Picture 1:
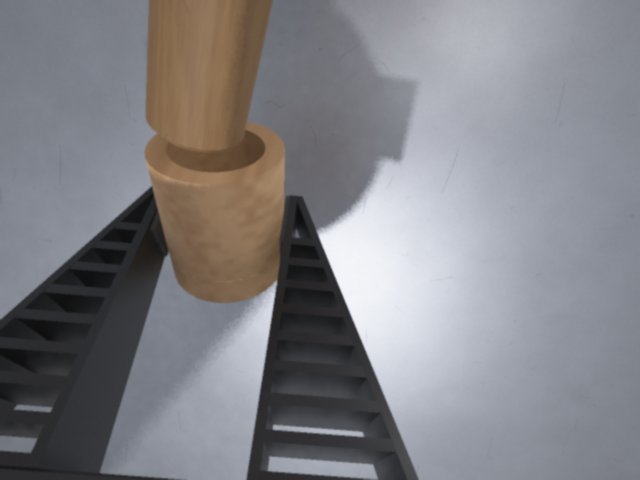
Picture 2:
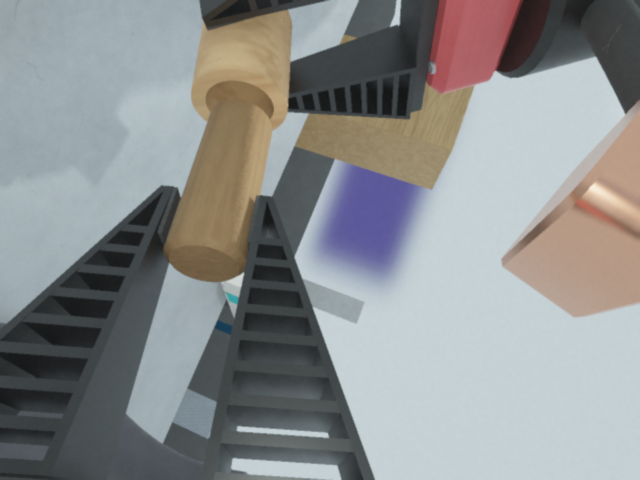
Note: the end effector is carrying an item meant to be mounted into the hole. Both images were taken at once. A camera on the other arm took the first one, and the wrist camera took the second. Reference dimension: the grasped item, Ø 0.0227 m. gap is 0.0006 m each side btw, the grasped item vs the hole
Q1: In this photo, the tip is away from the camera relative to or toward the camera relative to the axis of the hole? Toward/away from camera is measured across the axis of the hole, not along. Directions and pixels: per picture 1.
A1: Away

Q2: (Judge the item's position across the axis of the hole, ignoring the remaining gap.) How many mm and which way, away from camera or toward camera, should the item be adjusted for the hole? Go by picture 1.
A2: 2.2 mm toward the camera.

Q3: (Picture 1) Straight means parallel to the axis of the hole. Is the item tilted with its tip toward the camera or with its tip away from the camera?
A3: It's tilted 4° with its tip away from the camera.

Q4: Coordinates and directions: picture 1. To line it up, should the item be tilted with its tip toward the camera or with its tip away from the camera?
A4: Tilt it 4° with its tip toward the camera.

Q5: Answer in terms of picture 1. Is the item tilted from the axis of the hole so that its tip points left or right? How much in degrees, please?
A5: 13 degrees left
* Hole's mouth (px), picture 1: (217, 146)
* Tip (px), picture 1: (196, 130)
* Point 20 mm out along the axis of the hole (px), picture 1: (207, 61)
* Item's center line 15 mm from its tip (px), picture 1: (203, 69)
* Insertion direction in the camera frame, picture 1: [-0.08, 0.74, 0.67]
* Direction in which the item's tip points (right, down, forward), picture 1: [-0.32, 0.70, 0.64]
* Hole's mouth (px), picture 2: (240, 106)
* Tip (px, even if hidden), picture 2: (241, 123)
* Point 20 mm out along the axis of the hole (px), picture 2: (234, 153)
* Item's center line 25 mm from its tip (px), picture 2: (229, 172)
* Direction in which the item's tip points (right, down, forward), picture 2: [0.05, -0.82, 0.57]
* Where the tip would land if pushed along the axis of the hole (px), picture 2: (242, 115)
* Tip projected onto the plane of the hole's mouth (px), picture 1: (198, 143)

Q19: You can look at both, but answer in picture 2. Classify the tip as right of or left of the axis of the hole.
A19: Right
